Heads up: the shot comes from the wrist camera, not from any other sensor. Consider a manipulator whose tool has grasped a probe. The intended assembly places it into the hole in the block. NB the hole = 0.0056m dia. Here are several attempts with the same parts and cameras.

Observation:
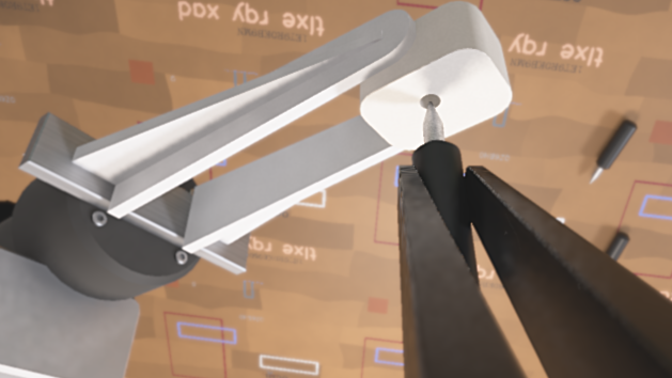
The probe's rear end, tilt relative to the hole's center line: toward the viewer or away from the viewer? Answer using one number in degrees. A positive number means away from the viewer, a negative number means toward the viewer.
0.0
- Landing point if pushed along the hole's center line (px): (430, 101)

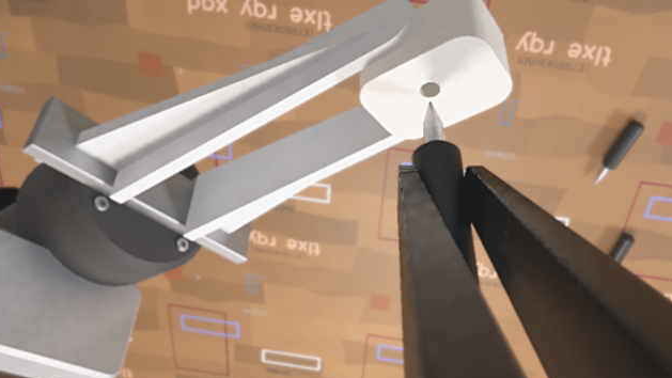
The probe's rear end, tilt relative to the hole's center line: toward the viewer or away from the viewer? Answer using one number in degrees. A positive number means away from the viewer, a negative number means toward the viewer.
0.2
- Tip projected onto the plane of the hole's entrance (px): (429, 94)

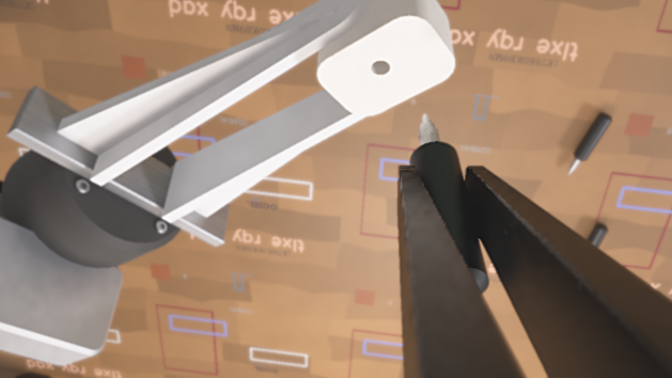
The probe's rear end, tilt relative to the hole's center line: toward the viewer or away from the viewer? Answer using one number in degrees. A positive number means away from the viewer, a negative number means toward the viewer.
-8.5
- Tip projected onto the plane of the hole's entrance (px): (419, 67)

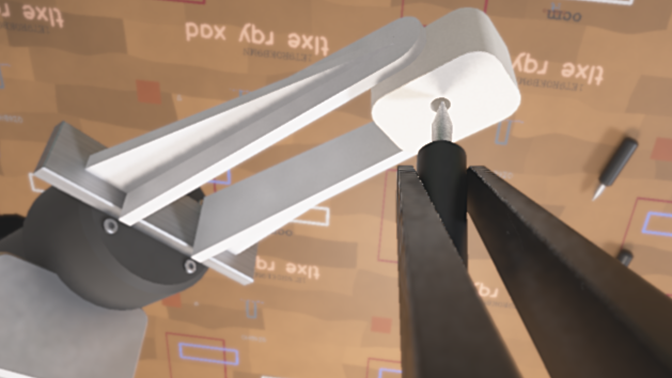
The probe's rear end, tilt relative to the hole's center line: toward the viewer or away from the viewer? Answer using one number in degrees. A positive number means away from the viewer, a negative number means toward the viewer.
1.6
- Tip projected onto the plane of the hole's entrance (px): (441, 97)

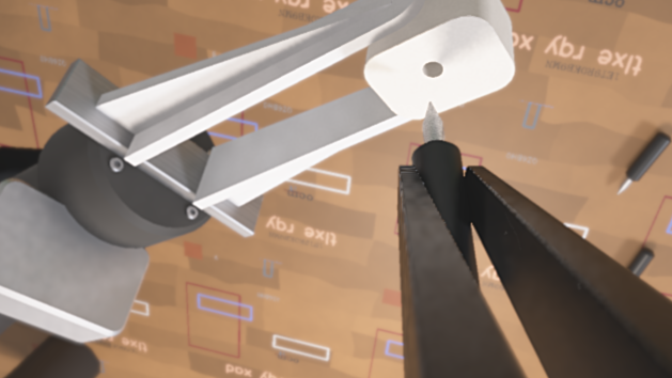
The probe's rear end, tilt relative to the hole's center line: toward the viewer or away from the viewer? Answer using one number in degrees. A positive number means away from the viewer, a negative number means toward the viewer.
0.6
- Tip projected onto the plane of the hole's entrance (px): (431, 79)

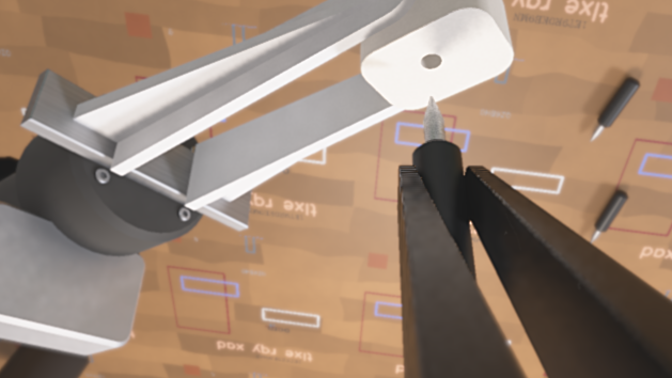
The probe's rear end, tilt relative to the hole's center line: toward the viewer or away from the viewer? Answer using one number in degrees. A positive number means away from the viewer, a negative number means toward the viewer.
0.0
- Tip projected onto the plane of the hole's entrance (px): (428, 71)

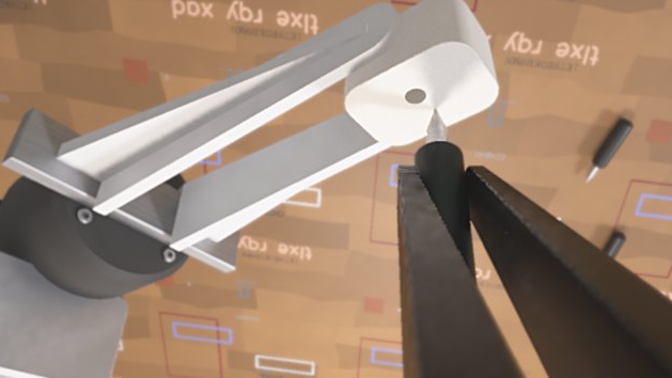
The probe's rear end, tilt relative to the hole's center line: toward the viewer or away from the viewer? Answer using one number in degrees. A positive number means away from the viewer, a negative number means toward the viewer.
-6.3
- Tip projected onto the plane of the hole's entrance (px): (435, 109)
